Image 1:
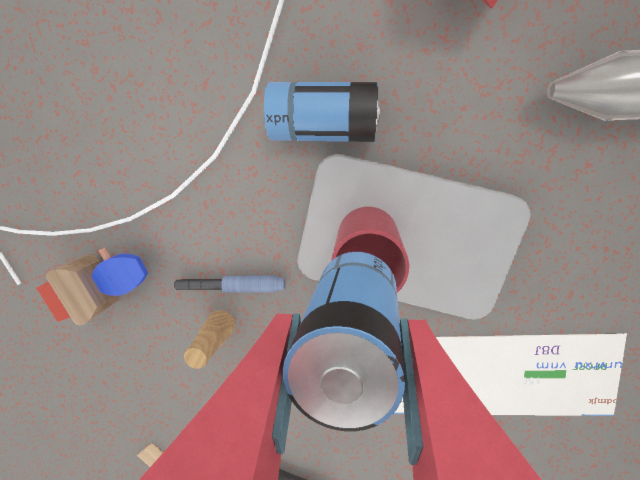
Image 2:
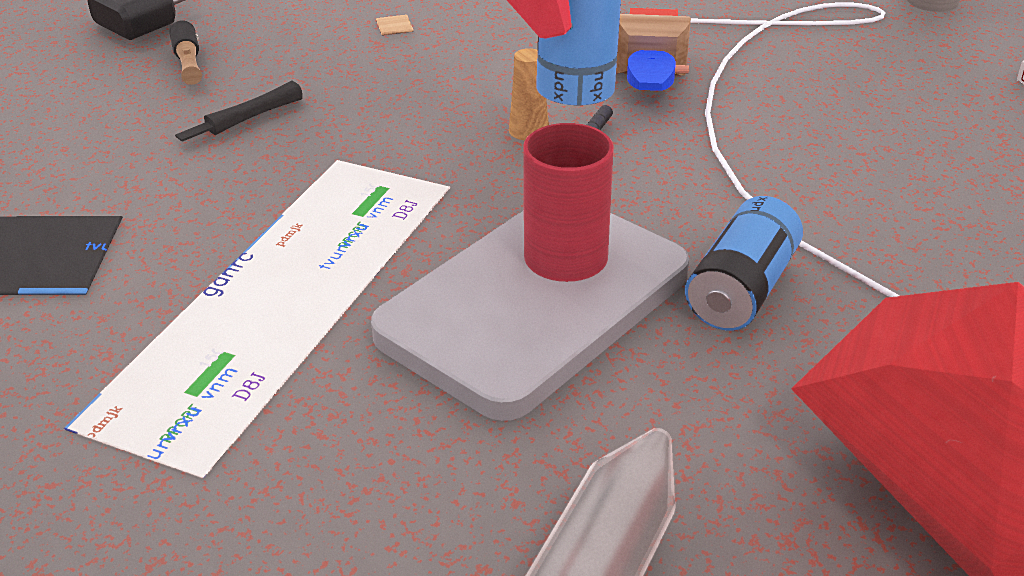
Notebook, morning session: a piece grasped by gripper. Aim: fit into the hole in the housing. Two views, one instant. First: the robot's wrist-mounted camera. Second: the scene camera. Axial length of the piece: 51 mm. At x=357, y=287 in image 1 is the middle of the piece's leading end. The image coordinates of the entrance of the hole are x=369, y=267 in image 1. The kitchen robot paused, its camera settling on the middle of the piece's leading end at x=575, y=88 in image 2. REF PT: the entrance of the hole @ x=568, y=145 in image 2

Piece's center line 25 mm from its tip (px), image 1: x=351, y=323
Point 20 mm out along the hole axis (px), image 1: x=370, y=288
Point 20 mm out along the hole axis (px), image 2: x=569, y=93
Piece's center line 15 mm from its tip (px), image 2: x=577, y=46
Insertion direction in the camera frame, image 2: [0.01, 0.78, 0.62]
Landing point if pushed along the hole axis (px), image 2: x=574, y=139
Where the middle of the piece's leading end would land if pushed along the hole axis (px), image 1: x=358, y=267

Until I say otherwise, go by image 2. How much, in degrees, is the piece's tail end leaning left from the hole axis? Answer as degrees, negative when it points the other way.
-1.4

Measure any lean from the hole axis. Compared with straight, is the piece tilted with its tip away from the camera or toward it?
It's tilted with its tip toward the camera.

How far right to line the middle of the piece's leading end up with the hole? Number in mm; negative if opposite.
-1.9

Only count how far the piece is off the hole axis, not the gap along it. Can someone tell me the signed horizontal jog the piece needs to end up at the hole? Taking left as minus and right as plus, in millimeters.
-1.9 mm

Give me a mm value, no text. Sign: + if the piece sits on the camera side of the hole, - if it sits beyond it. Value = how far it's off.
-4.0
